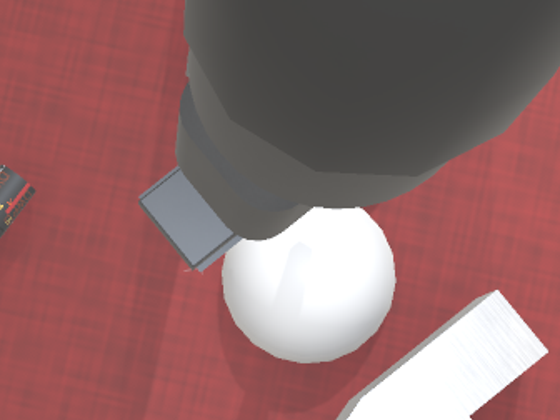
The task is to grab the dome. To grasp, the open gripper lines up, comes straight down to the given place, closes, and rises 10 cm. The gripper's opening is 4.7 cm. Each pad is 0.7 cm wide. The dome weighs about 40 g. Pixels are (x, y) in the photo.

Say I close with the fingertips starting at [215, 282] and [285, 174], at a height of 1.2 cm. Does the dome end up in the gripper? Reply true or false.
false
